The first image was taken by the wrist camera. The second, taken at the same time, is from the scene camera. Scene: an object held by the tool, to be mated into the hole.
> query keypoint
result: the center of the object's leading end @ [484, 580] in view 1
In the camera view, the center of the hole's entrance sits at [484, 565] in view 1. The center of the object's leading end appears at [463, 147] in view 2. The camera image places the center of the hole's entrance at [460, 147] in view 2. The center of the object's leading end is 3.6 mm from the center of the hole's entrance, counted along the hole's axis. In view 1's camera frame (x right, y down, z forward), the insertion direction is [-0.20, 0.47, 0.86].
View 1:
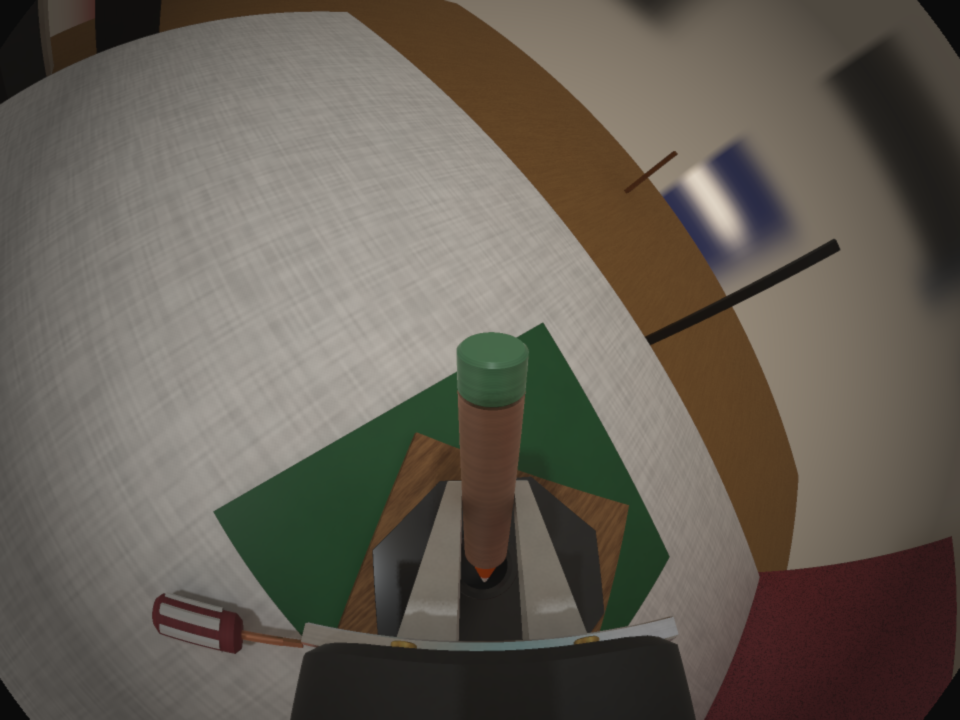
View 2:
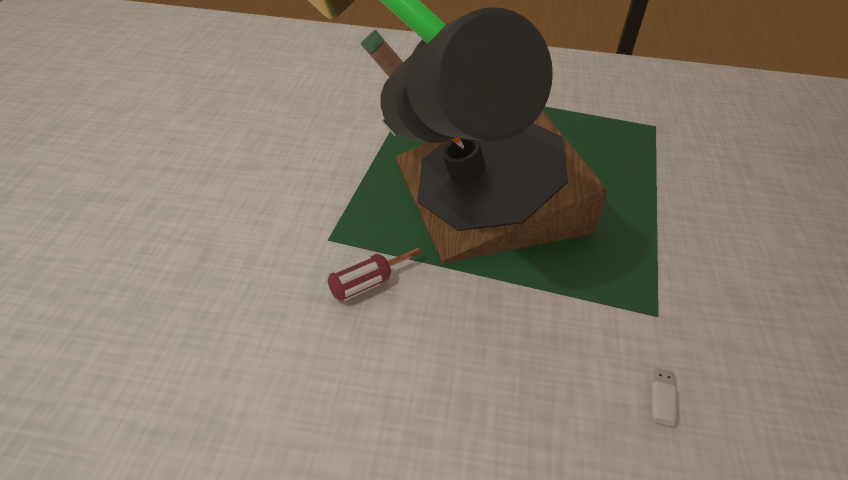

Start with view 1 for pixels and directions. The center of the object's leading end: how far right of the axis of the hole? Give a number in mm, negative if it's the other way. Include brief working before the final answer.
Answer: Leading end at [484, 580], hole at [484, 565]
Gap along the axis ≈ 3.6 mm
Pushed straight in, it lands at [482, 579]
Its miss has a component of 1.2 px left
Scale that way ≈ 2.14 px/mm
Offset = 1.2 / 2.14 = 0.6 mm
=> -0.6
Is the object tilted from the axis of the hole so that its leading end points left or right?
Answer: right
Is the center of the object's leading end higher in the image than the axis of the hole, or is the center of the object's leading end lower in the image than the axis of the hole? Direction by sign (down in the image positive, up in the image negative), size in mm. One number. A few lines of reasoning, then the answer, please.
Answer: Leading end at [484, 580], hole at [484, 565]
Gap along the axis ≈ 3.6 mm
Pushed straight in, it lands at [482, 579]
Its miss has a component of 13.6 px down in the image
Scale that way ≈ 2.06 px/mm
Offset = 13.6 / 2.06 = 6.6 mm
=> 6.6
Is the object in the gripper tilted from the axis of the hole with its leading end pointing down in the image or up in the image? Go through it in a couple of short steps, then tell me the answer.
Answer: Leading end at [484, 580]
50 mm back along its center line: [487, 521]
If it were straight, that would be at [519, 595]
The difference has a component of 74.2 px up in the image
At about 2.91 px/mm, that's 74.2 / 2.91 = 25.5 mm
Its tail end leans asin(25.5 / 50) = 31° that way, so its leading end points down in the image
=> down
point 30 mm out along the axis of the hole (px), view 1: [501, 570]
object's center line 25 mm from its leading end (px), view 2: [444, 125]
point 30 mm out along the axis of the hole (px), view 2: [451, 120]
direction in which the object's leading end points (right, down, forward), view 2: [0.65, 0.68, 0.34]
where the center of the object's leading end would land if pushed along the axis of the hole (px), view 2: [464, 151]
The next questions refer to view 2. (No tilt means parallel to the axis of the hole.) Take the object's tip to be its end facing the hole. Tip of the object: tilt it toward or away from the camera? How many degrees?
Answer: Away, 24°
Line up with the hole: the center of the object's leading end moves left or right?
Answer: left
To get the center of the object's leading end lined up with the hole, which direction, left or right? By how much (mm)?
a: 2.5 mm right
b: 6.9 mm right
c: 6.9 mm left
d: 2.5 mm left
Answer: d
